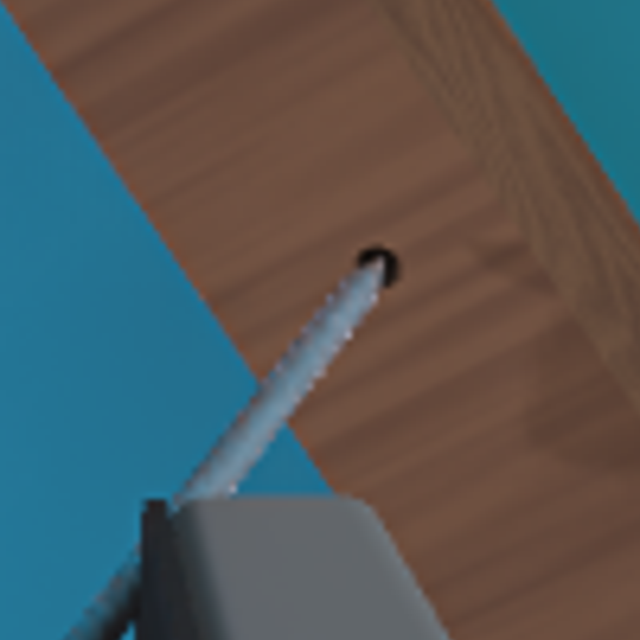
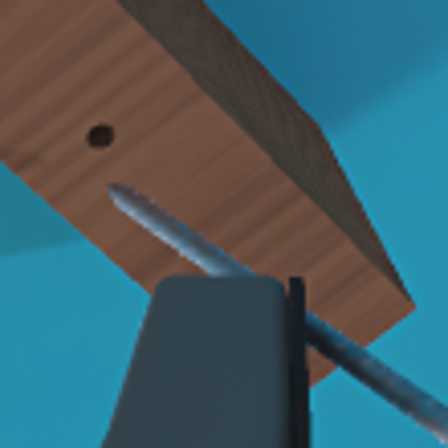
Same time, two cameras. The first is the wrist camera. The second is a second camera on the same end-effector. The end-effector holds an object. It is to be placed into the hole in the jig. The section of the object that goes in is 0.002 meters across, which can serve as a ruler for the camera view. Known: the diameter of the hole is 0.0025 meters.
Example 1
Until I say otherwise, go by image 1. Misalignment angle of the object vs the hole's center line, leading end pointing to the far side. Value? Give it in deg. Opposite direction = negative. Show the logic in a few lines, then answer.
Leading end at x=381, y=260
30 mm back along its center line: x=129, y=591
If it were straight, that would be at x=340, y=518
The difference has a component of 134.3 px to the far side
At about 20.43 px/mm, that's 134.3 / 20.43 = 6.6 mm
Its tail end leans asin(6.6 / 30) = 13° that way, so its leading end points to the near side
So: -13

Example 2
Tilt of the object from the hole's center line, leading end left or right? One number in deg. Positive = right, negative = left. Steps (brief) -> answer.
Leading end at x=381, y=260
30 mm back along its center line: x=129, y=591
If it were straight, that would be at x=340, y=518
The difference has a component of 199.6 px left
At about 23.26 px/mm, that's 199.6 / 23.26 = 8.6 mm
Its tail end leans asin(8.6 / 30) = 17° that way, so its leading end points right
So: 17

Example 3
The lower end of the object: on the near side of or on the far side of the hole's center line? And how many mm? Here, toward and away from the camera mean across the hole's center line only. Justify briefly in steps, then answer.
Image 1: leading end at x=381, y=260, hole at x=377, y=268
Image 2: leading end at x=107, y=184, hole at x=100, y=136
Let g be the gap along the axis, d the offset away from image 1's camera, and s the offset to the right in image 1
s ≈ 0.1 mm
In image 1 it looks -0.4 mm out along the axis: 0.37 g + 0.93 d = -0.4
In image 2 it looks 4.0 mm out along the axis: 0.59 g - 0.77 d - 0.25 s = 4.0
Solving: g = 4.1 mm, d = -2.1 mm
So: near side, 2.1 mm
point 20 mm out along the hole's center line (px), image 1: x=352, y=423
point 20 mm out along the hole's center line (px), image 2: x=151, y=283
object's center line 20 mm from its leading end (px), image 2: x=233, y=274
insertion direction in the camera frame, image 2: [-0.26, -0.47, 0.84]
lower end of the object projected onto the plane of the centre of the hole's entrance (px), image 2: x=98, y=157
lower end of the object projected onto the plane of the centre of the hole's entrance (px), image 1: x=386, y=233

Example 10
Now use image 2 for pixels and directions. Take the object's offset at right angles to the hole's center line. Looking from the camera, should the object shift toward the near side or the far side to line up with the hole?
Near side

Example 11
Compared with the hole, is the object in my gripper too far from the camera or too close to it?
It's too far from the camera.
